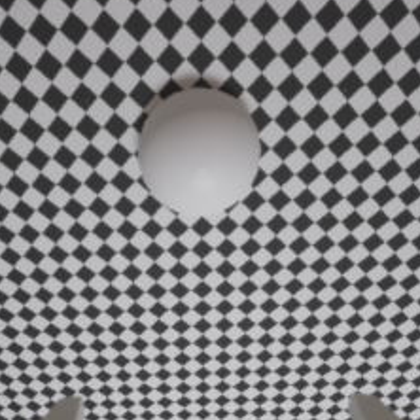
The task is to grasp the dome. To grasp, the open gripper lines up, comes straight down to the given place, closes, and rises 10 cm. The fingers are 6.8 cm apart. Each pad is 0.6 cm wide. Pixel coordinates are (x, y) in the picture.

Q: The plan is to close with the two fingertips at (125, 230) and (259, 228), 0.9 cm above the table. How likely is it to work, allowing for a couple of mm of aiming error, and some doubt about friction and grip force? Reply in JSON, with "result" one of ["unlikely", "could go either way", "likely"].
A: {"result": "unlikely"}
